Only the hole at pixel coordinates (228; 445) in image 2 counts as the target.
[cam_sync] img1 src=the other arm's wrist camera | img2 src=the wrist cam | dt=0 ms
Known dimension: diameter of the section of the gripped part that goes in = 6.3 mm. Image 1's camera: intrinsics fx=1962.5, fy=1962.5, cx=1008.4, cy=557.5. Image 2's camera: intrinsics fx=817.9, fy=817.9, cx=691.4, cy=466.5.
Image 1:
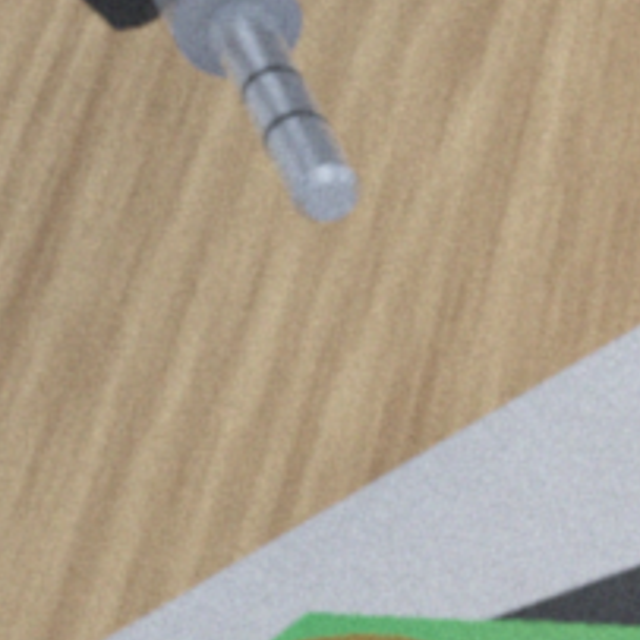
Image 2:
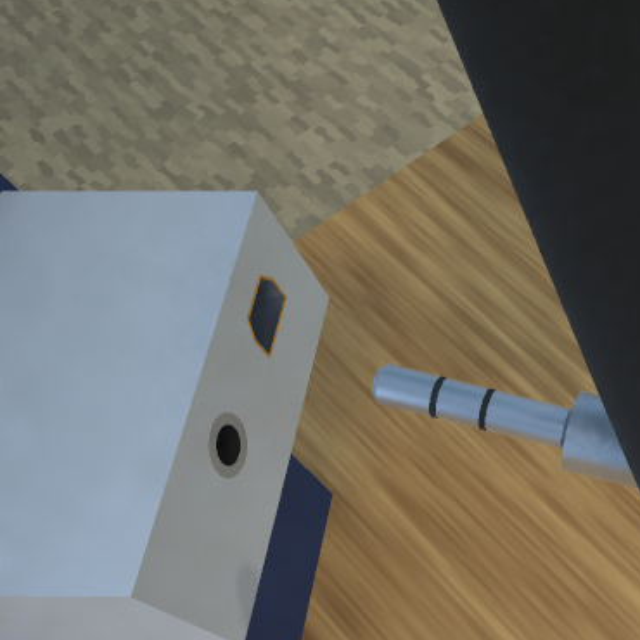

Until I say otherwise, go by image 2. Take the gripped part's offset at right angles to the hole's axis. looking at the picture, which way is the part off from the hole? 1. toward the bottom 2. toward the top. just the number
2

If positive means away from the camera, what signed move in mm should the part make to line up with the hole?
+8.5 mm

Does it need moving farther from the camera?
Yes.

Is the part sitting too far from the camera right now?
No

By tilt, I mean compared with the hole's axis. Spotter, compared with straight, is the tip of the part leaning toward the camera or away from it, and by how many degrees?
Toward the camera, 1.8°

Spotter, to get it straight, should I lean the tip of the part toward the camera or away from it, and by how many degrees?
Away from the camera, 1.8°

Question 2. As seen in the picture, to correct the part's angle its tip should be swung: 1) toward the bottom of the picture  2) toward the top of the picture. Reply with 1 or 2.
1

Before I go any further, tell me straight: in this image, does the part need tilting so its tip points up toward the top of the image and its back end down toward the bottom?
No
